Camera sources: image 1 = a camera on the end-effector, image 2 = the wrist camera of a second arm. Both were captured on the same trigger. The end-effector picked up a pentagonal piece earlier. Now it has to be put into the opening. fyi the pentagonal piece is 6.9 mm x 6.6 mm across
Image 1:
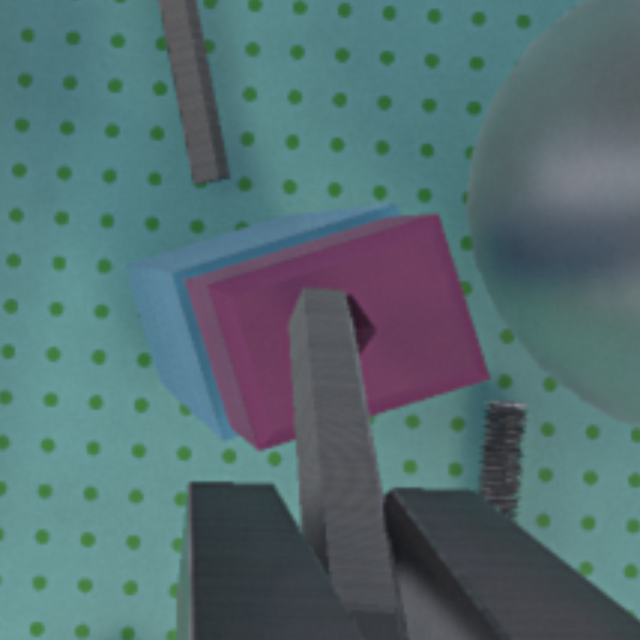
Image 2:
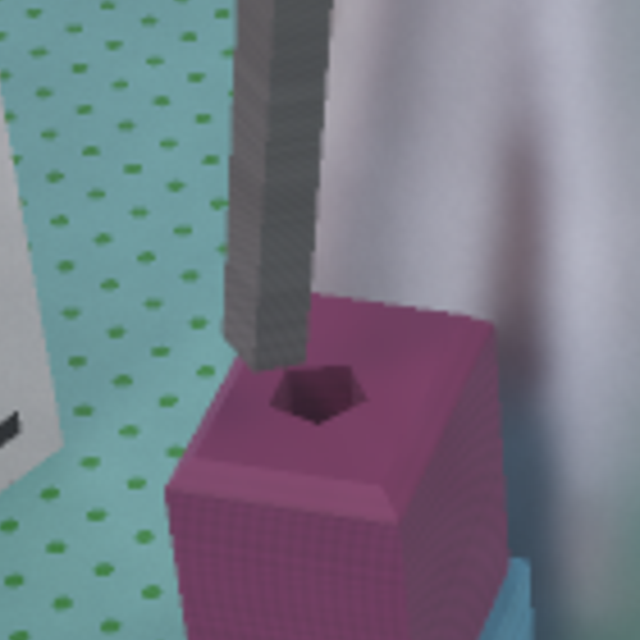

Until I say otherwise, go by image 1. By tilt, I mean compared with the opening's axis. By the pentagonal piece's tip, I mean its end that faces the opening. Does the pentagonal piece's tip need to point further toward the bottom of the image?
Yes
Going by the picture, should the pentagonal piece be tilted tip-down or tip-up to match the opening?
tip-down
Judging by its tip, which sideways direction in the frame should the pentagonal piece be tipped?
Left
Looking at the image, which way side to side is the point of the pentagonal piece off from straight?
Right
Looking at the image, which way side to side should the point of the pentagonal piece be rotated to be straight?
Left
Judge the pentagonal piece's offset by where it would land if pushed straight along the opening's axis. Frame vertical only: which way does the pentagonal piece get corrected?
Toward the bottom
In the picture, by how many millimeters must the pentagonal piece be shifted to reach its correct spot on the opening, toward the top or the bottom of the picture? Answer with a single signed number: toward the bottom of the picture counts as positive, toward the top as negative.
+2.0 mm
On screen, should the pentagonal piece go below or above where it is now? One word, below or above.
below
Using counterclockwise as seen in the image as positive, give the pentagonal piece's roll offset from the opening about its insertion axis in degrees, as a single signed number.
-19
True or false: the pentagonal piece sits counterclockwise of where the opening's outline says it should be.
False.
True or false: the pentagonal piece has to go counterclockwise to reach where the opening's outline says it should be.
True.
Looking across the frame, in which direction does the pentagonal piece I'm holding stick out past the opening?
To the left.
